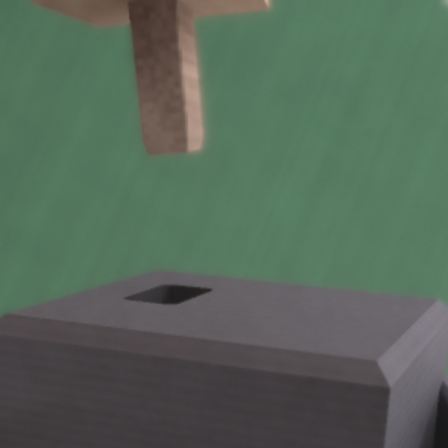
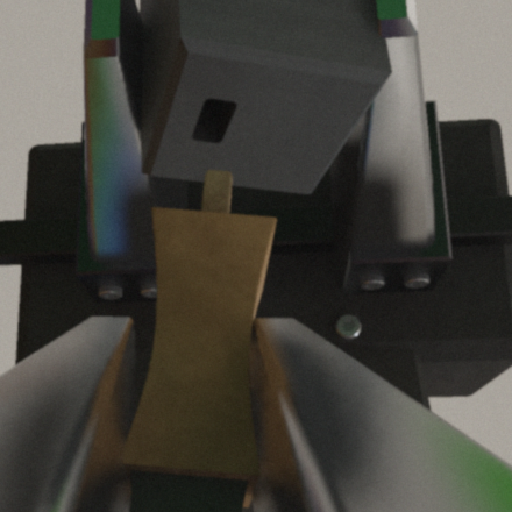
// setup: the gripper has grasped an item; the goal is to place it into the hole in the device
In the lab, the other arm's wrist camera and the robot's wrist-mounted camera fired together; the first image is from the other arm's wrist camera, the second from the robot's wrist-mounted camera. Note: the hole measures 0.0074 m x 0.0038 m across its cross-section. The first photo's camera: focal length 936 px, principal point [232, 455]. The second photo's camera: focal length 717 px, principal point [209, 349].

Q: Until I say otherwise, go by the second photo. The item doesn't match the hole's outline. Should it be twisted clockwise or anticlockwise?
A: clockwise

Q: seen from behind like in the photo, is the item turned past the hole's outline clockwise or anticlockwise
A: anticlockwise

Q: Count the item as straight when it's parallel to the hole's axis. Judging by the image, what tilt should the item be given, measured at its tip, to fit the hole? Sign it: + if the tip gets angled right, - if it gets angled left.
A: -7.4°

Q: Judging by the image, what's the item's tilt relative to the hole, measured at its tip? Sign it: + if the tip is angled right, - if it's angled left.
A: 7.4°

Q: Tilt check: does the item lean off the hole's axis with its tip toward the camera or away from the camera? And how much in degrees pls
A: 0.0 degrees

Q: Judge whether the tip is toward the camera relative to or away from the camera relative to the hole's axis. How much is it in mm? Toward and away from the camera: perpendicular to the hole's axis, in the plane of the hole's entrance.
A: toward, 0.2 mm

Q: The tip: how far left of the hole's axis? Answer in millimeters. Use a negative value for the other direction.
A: -0.1

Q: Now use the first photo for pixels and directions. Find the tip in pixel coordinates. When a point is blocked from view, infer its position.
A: [175, 152]

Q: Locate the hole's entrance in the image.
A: [169, 293]

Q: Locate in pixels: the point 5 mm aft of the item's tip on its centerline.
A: [167, 67]

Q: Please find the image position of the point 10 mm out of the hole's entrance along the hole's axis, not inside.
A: [174, 135]

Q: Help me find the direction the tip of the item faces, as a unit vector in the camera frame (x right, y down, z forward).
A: [0.08, 0.94, 0.33]

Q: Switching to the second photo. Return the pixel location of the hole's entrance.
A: [213, 121]

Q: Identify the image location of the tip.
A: [218, 185]

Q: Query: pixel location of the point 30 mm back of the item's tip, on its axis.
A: [193, 450]

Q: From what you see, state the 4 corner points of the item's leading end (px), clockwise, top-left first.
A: [207, 169], [231, 171], [228, 201], [206, 199]

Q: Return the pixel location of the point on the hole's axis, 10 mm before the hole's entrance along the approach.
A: [217, 194]

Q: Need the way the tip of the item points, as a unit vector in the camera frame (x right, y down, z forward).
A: [0.08, -0.92, 0.37]

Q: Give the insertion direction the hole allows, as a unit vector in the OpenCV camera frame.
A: [-0.04, -0.92, 0.38]

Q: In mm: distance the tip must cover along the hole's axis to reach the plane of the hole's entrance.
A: 9.0 mm

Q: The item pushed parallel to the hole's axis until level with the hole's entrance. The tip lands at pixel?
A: [214, 120]

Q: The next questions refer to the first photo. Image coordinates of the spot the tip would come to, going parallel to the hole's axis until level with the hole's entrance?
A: [172, 293]
